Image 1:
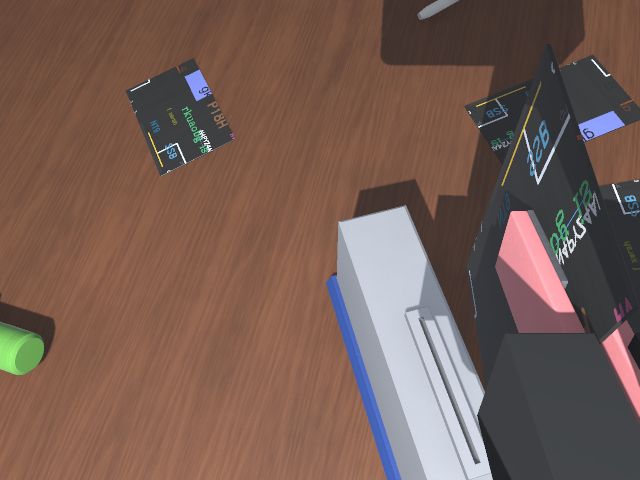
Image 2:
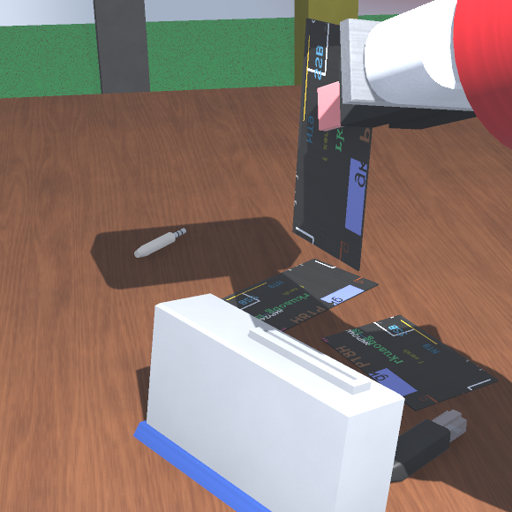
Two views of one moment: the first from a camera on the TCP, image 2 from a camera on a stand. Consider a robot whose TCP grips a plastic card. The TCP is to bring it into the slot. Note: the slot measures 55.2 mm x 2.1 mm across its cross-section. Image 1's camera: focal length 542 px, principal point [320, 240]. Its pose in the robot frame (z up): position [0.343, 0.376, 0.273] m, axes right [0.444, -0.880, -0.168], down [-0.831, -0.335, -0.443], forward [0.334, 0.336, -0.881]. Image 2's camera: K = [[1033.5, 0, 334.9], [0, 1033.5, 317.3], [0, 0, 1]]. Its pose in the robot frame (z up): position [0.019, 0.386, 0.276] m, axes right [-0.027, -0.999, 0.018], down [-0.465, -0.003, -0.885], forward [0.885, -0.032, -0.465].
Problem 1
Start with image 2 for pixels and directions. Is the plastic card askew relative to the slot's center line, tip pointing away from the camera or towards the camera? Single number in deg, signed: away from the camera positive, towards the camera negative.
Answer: -1
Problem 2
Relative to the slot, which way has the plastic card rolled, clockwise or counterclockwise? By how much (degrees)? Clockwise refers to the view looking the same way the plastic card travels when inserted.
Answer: 16 deg clockwise
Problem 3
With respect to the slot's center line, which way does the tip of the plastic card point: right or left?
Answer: right
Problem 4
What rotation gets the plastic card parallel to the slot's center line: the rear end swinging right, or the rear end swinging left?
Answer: right
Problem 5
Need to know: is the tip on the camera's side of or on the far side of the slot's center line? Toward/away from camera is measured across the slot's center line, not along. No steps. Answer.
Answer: far side
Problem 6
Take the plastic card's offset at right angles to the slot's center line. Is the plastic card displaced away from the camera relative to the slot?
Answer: Yes
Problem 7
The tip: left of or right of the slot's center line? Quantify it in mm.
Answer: 0.9 mm right
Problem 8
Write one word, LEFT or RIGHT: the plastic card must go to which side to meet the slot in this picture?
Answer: LEFT
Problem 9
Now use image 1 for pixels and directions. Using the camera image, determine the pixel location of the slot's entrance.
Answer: [447, 385]
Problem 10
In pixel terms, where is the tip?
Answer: [480, 345]
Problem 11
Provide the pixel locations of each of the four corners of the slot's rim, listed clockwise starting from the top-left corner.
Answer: [418, 318], [423, 317], [480, 461], [474, 463]
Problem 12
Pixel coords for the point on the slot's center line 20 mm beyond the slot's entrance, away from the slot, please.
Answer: [458, 370]
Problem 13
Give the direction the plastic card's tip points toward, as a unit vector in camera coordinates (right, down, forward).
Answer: [0.05, 0.52, 0.85]
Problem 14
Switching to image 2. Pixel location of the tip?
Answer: [324, 250]
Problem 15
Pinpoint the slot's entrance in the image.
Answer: [308, 353]
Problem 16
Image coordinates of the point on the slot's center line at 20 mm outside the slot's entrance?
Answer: [314, 308]
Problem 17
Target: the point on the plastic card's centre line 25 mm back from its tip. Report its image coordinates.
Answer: [328, 188]
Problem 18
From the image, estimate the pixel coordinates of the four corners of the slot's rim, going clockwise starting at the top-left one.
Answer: [262, 330], [266, 329], [357, 378], [353, 379]
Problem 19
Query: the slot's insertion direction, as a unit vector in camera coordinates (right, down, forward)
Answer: [-0.13, 0.92, 0.36]
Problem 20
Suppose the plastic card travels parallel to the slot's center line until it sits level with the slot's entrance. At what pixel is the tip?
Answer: [310, 352]
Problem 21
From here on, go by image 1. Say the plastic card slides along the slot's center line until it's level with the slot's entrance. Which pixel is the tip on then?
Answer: [451, 383]
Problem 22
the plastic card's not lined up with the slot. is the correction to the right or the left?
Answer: to the left
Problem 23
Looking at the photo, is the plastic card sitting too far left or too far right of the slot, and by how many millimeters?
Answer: Too far right, 1.5 mm
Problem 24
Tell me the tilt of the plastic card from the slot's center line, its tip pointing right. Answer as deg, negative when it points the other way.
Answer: 2
